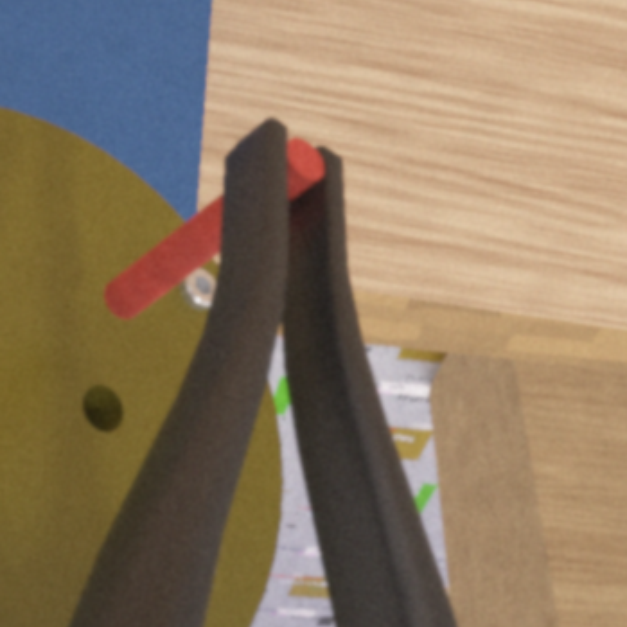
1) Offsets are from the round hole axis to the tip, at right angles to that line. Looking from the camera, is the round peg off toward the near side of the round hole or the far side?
Far side

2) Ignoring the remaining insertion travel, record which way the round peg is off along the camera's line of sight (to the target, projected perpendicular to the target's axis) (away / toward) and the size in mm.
Away, 3.1 mm

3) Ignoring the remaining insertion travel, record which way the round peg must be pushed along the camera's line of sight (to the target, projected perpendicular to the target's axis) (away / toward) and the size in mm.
Toward, 3.1 mm

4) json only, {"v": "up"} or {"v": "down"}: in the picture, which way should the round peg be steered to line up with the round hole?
{"v": "down"}

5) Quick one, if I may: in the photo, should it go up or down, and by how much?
Down, 10.3 mm
